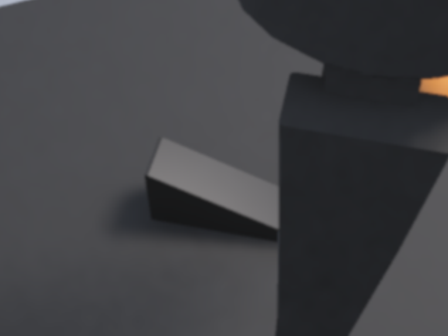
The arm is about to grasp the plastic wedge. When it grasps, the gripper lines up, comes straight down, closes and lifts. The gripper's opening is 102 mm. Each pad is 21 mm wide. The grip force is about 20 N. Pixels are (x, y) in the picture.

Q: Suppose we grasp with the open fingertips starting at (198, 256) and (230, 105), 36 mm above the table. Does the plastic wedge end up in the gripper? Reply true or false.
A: false
